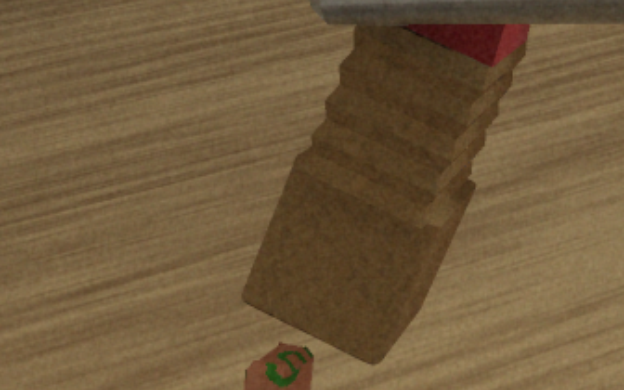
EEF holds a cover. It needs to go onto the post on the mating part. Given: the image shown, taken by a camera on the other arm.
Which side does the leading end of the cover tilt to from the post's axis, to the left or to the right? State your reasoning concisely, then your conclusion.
Leading end at [334, 305]
20 mm back along its center line: [426, 89]
If it were straight, that would be at [358, 66]
The difference has a component of 68.5 px to the right
At about 12.5 px/mm, that's 68.5 / 12.5 = 5.5 mm
Its tail end leans asin(5.5 / 20) = 16° that way, so its leading end points to the left
=> left
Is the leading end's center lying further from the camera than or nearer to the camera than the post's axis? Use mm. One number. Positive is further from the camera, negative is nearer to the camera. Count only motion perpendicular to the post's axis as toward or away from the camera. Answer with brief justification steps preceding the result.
Leading end at [334, 305], post at [281, 353]
Gap along the axis ≈ 3.8 mm
Pushed straight on, it lands at [329, 348]
Its miss has a component of 9.6 px further from the camera
Scale that way ≈ 3.33 px/mm
Offset = 9.6 / 3.33 = 2.9 mm
=> 2.9
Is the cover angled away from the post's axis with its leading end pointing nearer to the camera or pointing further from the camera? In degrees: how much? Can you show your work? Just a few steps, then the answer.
If it were straight, the cover would be seen about 76° from end-on
It's seen about 68° from end-on
Its tail end leans 76 - 68 = 8° nearer to the camera, so its leading end points further from the camera
=> further, 8 degrees
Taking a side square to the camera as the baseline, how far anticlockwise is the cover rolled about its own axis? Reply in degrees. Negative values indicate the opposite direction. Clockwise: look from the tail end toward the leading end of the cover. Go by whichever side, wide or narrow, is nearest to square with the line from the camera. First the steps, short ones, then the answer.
Across its leading end, its midline runs from [268, 273] to [400, 337]
Square to the camera, that would run from [266, 276] to [401, 334]
So it's rolled about 8° clockwise
=> -8
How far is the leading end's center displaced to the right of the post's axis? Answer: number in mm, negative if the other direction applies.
4.0
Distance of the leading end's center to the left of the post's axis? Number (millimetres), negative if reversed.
-4.0
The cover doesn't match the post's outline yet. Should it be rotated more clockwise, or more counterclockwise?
It should be rotated more clockwise.
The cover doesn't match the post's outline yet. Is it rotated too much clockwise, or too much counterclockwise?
It's rotated too much counterclockwise.
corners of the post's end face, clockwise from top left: [252, 360], [279, 341], [309, 346], [283, 366]
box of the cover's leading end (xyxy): [236, 249, 421, 369]
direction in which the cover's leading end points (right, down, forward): [-0.38, 0.84, 0.39]
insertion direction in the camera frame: [-0.11, 0.95, 0.28]
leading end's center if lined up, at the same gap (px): [285, 309]
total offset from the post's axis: 4.9 mm
